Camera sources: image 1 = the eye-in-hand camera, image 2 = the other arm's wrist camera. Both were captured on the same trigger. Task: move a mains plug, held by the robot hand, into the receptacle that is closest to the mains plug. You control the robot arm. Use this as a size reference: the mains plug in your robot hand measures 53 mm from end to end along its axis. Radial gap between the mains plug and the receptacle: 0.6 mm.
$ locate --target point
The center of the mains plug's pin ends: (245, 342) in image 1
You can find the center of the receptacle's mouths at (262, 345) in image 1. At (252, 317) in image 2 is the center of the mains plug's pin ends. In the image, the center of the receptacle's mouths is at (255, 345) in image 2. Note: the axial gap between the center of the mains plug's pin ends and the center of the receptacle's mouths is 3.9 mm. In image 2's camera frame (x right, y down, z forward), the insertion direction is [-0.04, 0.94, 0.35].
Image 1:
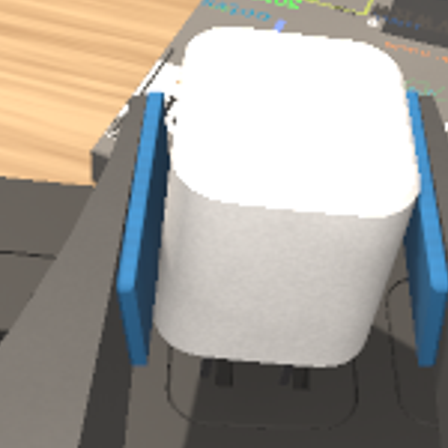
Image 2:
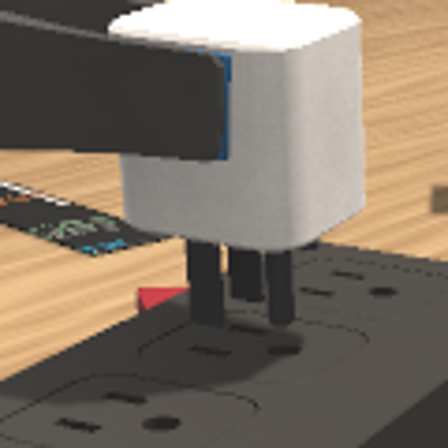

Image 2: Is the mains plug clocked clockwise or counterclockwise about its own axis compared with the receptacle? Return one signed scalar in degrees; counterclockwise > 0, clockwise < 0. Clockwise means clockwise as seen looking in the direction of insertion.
-1
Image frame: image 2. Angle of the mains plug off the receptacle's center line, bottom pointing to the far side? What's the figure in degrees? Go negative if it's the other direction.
3
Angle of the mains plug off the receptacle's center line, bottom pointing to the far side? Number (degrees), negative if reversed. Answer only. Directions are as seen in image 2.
3
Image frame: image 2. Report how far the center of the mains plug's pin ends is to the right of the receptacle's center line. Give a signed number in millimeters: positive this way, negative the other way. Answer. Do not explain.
-0.3
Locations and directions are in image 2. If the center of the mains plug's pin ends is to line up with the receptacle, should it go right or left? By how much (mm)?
right, 0.3 mm
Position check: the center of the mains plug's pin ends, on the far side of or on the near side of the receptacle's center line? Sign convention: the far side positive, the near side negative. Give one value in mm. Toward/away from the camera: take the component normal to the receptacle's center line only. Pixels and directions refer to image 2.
3.9
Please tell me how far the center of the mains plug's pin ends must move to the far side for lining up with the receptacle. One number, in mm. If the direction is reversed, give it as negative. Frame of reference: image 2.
-3.9
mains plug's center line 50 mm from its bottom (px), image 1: (293, 126)
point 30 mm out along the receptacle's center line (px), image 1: (277, 232)
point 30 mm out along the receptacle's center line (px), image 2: (251, 178)
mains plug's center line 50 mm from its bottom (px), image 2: (237, 36)
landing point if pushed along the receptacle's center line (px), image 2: (253, 337)
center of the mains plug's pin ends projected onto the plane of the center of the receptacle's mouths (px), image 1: (243, 355)
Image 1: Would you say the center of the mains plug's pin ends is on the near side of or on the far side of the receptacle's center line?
near side
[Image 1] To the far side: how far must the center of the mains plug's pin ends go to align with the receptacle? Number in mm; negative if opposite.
2.6
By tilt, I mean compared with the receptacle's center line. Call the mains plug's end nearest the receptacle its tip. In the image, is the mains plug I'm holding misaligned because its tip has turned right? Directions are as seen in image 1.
No
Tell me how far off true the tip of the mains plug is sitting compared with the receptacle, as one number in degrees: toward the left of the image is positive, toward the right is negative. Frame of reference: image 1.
4°
